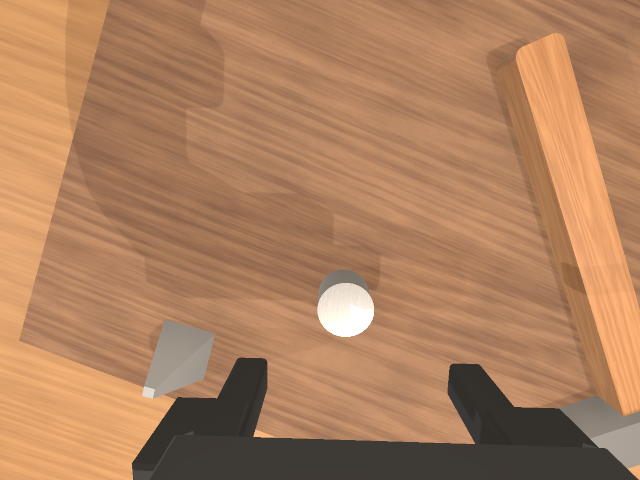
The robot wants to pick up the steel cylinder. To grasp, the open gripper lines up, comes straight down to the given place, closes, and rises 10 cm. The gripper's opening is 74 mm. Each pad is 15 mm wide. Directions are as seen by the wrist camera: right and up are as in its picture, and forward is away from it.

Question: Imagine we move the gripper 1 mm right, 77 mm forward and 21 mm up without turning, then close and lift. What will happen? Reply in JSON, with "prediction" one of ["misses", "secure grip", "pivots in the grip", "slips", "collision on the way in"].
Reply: {"prediction": "secure grip"}

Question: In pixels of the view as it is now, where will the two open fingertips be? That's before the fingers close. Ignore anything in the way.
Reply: (287, 294) and (404, 296)

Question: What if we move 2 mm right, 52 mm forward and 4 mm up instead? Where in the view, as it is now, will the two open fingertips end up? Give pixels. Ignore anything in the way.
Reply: (284, 331) and (416, 334)

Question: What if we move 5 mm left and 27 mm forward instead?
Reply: (266, 352) and (417, 356)

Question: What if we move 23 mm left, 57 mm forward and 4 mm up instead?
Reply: (243, 329) and (371, 332)

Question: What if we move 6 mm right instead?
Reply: (281, 373) and (461, 378)

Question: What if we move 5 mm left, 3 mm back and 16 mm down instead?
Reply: (254, 414) and (437, 420)

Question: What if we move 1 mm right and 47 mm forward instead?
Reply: (282, 341) and (418, 345)

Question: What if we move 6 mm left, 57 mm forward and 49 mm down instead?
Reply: (272, 419) and (400, 423)

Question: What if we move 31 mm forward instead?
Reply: (277, 350) and (425, 354)
